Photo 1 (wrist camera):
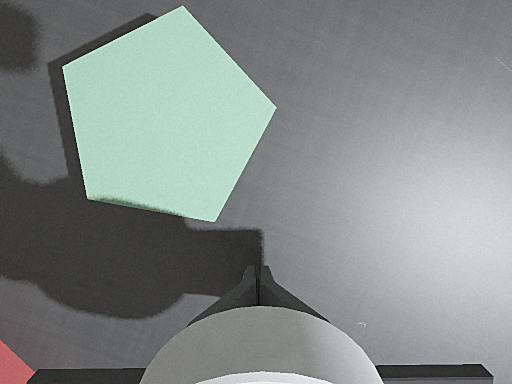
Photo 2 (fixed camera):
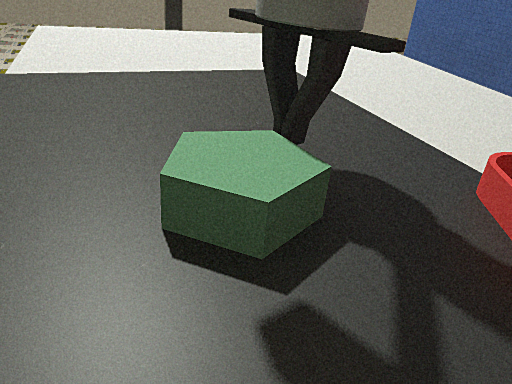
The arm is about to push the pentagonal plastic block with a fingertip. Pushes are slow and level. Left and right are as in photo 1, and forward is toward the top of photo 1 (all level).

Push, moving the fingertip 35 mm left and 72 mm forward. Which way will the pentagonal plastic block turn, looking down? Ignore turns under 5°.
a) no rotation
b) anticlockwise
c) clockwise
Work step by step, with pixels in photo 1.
The push goes from [257, 287] to [182, 140].
In photo 1, it goes mostly up.
The center of mass is at [173, 125]. Projected to the push's height, it's at [177, 126].
The push's line passes through the center of mass.
Pushing up, through the center of mass, slides it with almost no turn.
Answer: a

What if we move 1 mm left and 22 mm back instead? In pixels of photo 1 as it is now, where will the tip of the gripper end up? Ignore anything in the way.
[255, 330]
